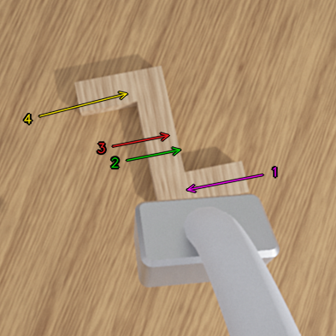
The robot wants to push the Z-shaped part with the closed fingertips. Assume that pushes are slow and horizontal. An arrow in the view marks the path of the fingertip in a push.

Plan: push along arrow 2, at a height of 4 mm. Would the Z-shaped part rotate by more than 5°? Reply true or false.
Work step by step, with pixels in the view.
The push goes from (126, 160) to (179, 149).
In the view, it goes mostly right.
The center of mass is at (159, 137).
The push's line passes below the center of mass.
Pushing right, below the center of mass, turns it counterclockwise.
Answer: true
